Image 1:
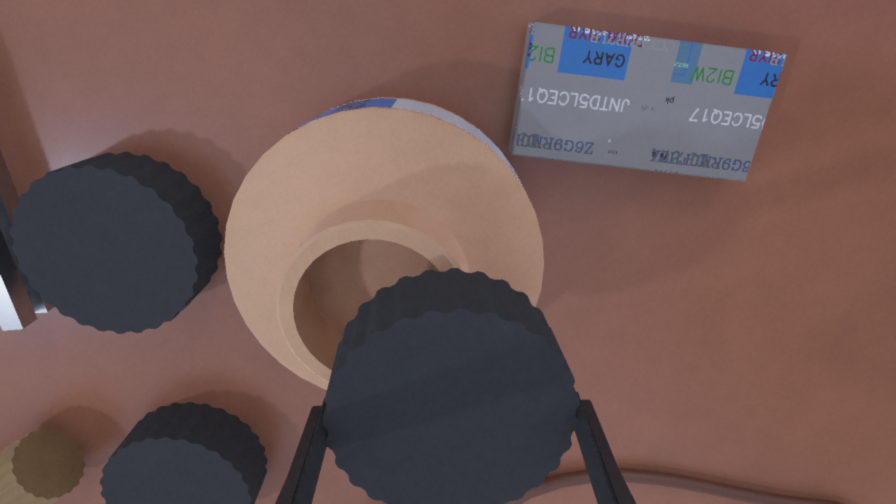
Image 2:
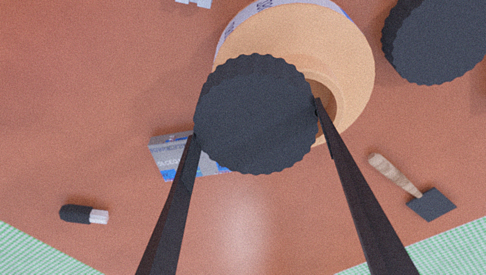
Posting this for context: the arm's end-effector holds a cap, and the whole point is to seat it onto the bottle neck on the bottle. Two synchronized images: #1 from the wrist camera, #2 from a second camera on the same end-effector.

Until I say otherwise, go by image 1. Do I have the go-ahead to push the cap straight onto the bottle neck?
Not yet. Swing the cap's rear end 3 degrees to the left, pivoting on its leading end. Shift the cap 21 mm to the left and 12 mm nearer to the camera. Then slide it straight on.
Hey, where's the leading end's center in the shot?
[447, 369]
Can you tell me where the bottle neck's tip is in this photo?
[374, 315]
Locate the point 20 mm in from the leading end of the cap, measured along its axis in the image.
[452, 417]
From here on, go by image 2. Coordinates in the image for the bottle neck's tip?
[297, 113]
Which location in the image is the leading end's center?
[256, 106]
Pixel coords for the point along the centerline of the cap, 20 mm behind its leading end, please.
[255, 128]
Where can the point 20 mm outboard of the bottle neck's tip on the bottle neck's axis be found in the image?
[301, 134]
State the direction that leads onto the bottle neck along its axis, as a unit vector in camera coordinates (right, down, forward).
[0.01, -0.60, 0.80]
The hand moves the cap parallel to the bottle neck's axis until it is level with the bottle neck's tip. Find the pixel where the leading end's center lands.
[255, 101]
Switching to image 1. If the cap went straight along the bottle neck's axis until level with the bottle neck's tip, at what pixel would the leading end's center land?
[447, 360]
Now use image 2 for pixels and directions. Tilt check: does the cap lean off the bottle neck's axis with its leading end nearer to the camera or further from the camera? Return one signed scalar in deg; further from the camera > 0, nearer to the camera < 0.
0
